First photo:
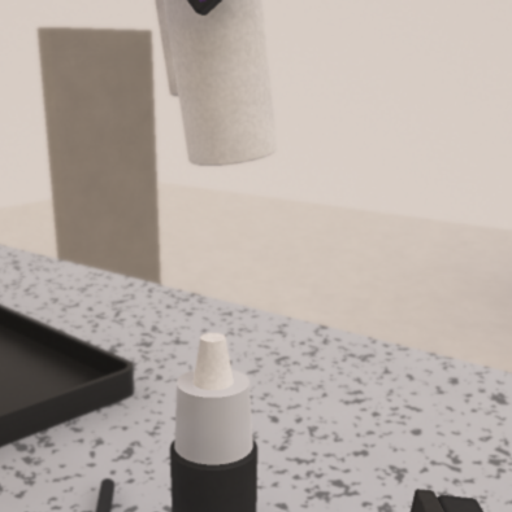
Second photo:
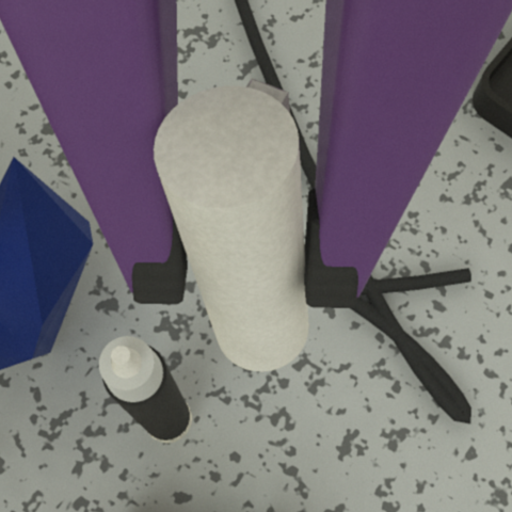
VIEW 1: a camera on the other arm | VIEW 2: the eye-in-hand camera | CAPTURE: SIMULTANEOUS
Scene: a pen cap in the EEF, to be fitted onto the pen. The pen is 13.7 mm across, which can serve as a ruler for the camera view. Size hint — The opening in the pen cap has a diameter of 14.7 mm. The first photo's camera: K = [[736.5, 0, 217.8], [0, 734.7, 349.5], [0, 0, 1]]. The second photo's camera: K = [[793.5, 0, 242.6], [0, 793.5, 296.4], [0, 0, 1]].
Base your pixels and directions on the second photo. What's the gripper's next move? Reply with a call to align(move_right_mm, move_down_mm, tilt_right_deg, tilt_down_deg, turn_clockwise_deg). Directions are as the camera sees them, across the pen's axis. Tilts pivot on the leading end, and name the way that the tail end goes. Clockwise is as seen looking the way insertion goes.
align(-30.0, -0.7, 5, 7, 0)
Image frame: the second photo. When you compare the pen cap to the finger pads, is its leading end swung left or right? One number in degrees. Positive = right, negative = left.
6
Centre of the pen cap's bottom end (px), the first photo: [232, 155]
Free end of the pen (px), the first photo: [212, 337]
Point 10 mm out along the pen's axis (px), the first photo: [212, 278]
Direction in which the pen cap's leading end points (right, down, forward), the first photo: [0.14, 0.89, 0.43]
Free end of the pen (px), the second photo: [120, 355]
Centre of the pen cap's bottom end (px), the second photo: [262, 327]
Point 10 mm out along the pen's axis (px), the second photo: [112, 344]
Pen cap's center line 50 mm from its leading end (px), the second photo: [233, 181]
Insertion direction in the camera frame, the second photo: [0.01, 0.29, 0.96]
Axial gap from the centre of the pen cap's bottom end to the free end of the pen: 25.6 mm
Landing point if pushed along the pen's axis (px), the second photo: [261, 357]
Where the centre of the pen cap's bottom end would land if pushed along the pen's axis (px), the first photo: [232, 284]
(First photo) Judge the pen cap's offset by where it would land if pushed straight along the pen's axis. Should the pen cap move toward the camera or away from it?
toward
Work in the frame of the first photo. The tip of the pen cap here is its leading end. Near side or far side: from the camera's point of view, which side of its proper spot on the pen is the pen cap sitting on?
Far side
